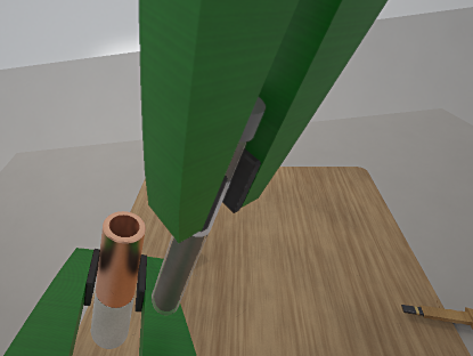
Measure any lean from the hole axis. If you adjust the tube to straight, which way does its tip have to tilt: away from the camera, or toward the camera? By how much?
Toward the camera, 8 degrees
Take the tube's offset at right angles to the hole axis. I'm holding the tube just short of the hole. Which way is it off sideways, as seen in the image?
Right.
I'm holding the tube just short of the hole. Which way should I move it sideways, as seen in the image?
Left.
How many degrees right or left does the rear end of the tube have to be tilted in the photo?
4° left.
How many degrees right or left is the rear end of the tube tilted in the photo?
4° right.
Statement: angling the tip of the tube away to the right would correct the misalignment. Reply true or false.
true
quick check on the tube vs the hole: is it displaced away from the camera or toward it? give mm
toward the camera, 28.1 mm
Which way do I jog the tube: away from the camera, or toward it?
away
